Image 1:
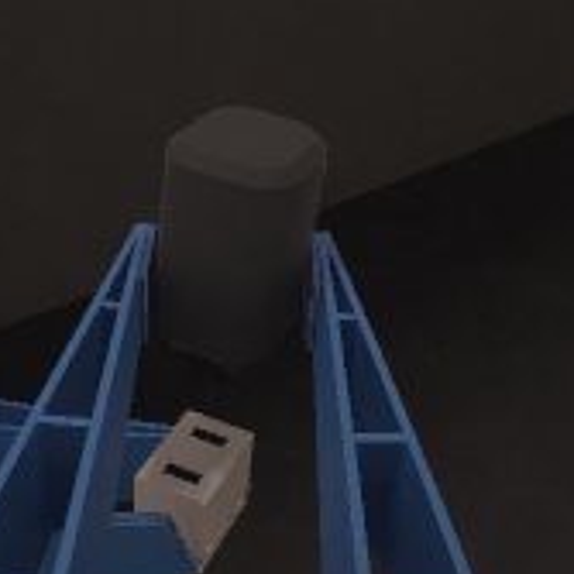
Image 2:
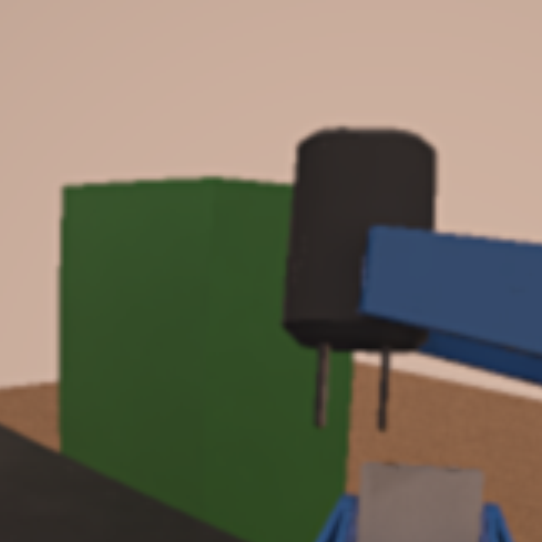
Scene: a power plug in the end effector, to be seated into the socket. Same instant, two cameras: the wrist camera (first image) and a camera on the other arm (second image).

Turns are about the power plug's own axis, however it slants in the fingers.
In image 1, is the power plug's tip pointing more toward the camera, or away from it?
Away
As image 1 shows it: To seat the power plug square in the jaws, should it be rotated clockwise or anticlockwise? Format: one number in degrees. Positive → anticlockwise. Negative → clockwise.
23.8
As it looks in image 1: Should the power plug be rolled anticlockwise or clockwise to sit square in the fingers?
Anticlockwise
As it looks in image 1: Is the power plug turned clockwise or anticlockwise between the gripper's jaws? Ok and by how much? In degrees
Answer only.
23.8° clockwise
